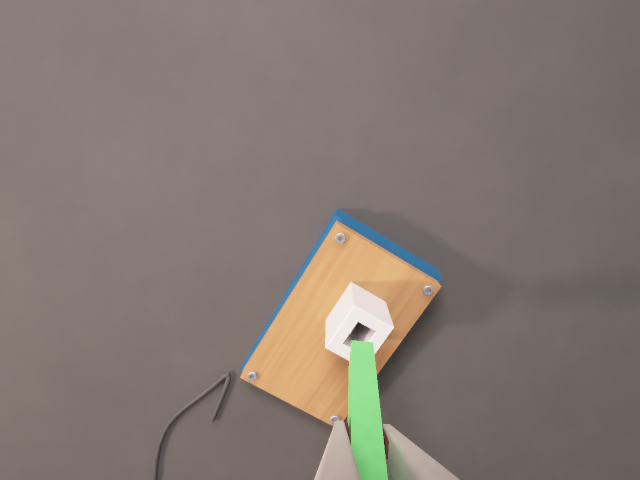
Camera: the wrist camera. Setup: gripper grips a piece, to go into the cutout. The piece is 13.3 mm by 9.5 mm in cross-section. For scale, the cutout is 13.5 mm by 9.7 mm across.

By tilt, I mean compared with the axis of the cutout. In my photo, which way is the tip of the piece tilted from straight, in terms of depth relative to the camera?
Away from the camera
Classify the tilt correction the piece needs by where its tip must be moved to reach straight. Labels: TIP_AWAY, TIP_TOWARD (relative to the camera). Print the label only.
TIP_TOWARD
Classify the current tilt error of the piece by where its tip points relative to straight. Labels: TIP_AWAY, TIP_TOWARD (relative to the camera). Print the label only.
TIP_AWAY
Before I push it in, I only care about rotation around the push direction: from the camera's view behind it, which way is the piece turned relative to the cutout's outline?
Counterclockwise
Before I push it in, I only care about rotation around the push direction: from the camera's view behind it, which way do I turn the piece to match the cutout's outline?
Clockwise
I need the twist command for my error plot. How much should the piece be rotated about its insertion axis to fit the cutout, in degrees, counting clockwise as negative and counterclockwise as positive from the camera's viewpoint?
-27°
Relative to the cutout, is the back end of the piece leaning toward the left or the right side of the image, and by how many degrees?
Toward the left side, 3 degrees
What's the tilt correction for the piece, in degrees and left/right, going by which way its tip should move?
3° left
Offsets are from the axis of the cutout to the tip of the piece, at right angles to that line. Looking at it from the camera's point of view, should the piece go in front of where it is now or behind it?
behind
